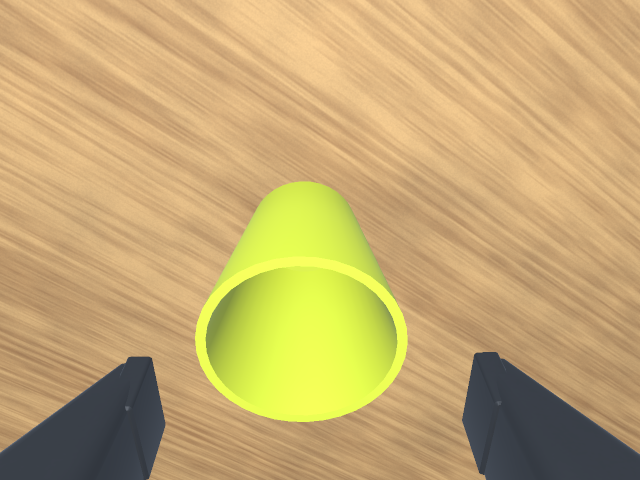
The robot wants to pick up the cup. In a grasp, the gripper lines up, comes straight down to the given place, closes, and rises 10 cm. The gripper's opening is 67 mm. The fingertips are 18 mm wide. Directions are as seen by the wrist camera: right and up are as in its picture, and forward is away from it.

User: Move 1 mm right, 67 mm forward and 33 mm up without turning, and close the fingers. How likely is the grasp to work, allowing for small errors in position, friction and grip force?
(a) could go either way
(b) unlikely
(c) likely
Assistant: b
